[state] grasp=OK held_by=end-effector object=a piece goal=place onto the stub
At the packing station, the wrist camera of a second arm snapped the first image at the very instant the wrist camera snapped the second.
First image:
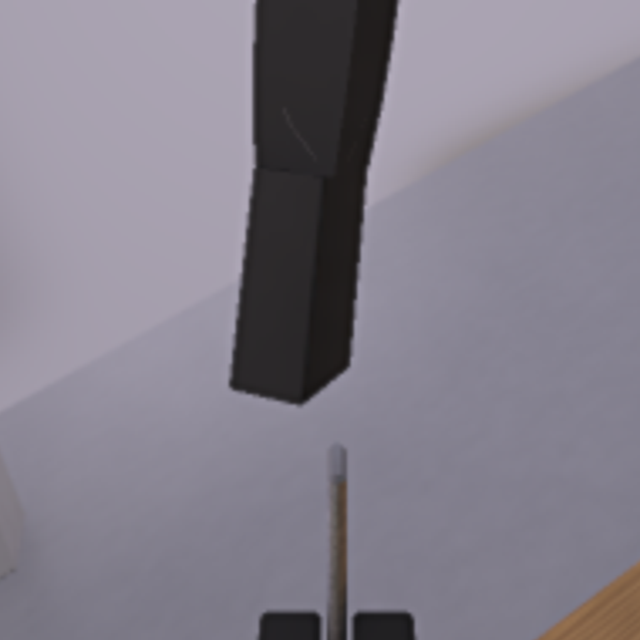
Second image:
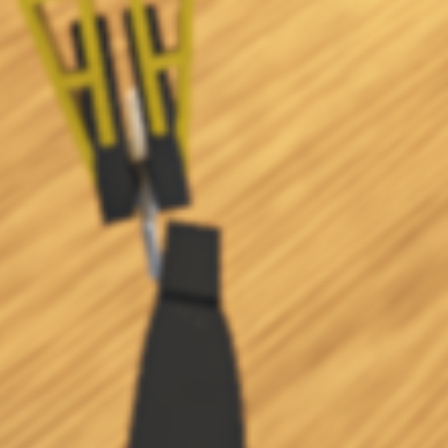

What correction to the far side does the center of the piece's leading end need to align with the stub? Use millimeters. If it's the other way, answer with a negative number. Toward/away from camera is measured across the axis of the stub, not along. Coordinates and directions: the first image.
-1.2

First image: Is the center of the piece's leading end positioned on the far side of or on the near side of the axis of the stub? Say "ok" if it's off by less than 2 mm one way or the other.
ok

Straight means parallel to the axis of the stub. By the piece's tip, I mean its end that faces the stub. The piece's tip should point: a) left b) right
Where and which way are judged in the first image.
b

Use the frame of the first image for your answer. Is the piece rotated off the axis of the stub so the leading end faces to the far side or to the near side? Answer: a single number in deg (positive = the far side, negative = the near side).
-2

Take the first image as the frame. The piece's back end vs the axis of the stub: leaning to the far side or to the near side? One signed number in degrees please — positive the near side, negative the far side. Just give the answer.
-2

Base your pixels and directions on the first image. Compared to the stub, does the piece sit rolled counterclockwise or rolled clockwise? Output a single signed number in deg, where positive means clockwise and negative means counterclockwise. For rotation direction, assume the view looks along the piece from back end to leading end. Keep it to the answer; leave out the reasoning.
19

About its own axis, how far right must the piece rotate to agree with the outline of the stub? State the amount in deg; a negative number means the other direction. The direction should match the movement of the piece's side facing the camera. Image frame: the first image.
19
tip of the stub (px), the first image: [336, 458]
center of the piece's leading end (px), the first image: [292, 378]
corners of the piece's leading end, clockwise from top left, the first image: [226, 389], [283, 353], [351, 368], [303, 407]
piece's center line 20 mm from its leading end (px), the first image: [311, 188]
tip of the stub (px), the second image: [151, 252]
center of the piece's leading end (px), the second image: [186, 273]
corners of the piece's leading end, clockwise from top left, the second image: [166, 216], [222, 226], [206, 329], [150, 319]
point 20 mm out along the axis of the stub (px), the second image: [157, 309]
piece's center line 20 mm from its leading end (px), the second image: [183, 342]
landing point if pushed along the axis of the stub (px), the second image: [183, 252]
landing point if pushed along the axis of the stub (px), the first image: [291, 454]
